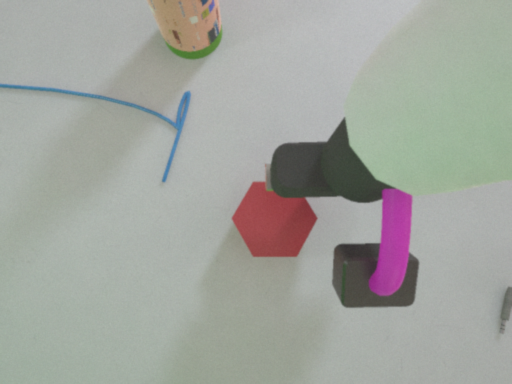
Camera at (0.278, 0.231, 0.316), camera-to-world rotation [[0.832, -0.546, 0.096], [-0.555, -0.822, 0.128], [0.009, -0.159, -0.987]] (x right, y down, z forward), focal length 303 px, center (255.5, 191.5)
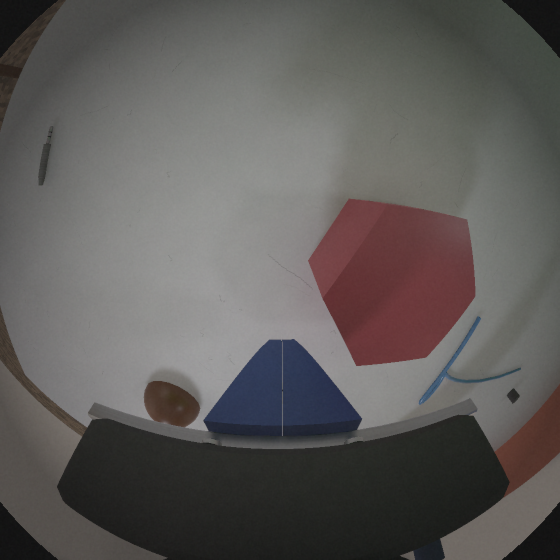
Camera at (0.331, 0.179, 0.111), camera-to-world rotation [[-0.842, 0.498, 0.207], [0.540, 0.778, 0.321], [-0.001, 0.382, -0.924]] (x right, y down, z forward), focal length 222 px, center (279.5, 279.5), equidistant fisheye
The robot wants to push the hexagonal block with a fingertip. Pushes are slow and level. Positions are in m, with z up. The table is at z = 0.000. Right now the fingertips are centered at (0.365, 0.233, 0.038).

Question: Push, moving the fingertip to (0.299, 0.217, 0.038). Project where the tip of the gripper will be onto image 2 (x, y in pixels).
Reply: (406, 244)

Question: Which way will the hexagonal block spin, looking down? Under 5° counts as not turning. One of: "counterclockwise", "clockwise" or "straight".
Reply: clockwise
